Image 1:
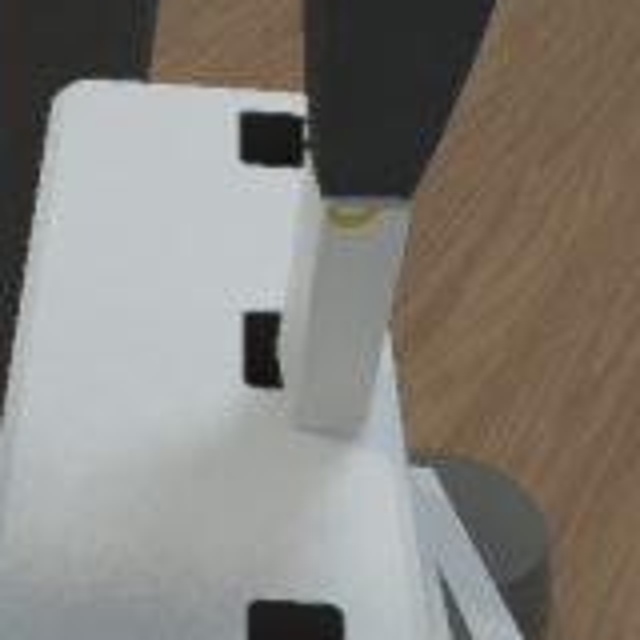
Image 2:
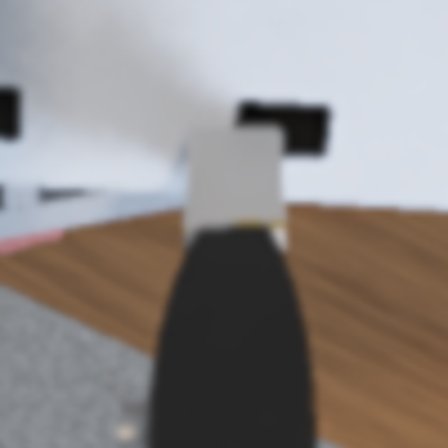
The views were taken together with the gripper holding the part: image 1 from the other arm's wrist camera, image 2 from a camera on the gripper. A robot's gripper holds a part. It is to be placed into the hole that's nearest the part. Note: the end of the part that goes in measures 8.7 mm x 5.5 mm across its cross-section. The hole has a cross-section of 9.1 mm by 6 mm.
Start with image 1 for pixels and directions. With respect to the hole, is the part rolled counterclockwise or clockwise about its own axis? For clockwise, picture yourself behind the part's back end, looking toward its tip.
Counterclockwise
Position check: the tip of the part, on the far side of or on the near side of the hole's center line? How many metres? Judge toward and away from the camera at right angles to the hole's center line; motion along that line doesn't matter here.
0.0038 m to the near side
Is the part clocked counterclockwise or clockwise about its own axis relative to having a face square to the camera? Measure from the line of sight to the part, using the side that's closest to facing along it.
Counterclockwise
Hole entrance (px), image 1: (282, 349)
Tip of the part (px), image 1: (321, 387)
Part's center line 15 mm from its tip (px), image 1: (351, 211)
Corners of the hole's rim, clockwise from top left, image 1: (241, 308), (320, 313), (327, 393), (242, 387)
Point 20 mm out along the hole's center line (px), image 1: (315, 111)
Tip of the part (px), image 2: (235, 152)
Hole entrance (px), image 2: (282, 129)
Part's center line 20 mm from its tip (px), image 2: (234, 267)
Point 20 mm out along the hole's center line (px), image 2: (287, 240)
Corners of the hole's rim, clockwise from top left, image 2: (235, 98), (334, 103), (328, 160), (231, 155)
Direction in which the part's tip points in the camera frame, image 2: [0.03, -0.56, 0.83]
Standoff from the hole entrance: 0.0002 m
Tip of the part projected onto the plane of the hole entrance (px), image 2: (235, 151)
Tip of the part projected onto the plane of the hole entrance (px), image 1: (320, 389)
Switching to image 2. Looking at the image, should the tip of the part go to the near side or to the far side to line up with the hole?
Near side
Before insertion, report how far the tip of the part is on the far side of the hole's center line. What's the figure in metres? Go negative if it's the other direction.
0.0022
